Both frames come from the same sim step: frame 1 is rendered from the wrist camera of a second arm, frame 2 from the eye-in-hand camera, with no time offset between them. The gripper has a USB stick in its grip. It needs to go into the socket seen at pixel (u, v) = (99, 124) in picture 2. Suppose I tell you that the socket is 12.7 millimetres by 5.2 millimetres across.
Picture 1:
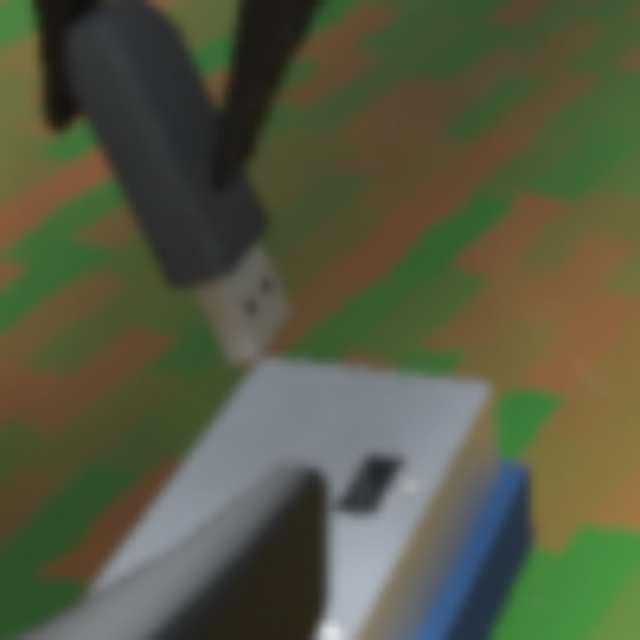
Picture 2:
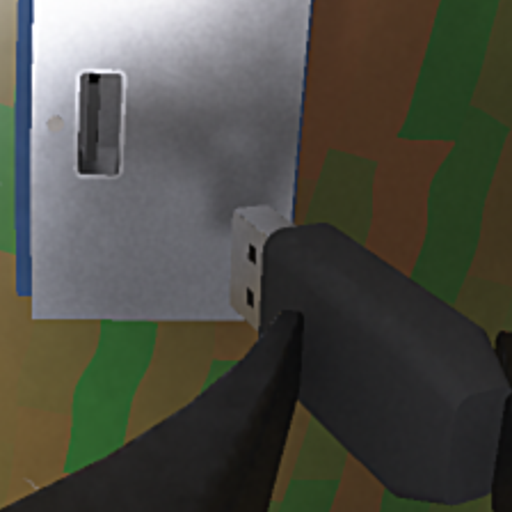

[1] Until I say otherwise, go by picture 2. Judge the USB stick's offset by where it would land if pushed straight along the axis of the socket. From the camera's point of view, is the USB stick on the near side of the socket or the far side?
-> The far side.
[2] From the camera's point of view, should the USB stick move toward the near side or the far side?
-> Toward the near side.
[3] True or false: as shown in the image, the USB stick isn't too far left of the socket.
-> True
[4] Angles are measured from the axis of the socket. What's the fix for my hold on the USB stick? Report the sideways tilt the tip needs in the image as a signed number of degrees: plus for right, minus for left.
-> 18°
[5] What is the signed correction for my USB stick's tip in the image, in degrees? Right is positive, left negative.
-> 18°
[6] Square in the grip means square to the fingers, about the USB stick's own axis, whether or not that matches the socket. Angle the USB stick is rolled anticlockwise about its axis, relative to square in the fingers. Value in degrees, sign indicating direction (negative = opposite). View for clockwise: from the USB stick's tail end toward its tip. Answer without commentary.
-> -1
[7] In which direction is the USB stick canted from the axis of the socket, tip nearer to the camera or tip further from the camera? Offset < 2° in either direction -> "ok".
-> nearer
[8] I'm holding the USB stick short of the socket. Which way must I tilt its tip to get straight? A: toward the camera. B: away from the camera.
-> B
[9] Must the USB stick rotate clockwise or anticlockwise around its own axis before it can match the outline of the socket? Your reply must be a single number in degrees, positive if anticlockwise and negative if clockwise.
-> -2
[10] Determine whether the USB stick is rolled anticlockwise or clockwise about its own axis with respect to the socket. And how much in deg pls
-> 2° anticlockwise
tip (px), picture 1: (261, 338)
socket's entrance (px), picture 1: (369, 485)
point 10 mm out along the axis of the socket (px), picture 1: (362, 418)
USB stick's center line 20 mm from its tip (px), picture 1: (194, 199)
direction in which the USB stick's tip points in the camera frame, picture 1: [0.29, 0.82, 0.49]
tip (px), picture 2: (247, 255)
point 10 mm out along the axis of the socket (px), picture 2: (98, 146)
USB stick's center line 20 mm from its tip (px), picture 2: (332, 326)
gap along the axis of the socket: 12.1 mm
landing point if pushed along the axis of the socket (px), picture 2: (236, 220)
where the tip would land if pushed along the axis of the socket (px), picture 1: (272, 417)
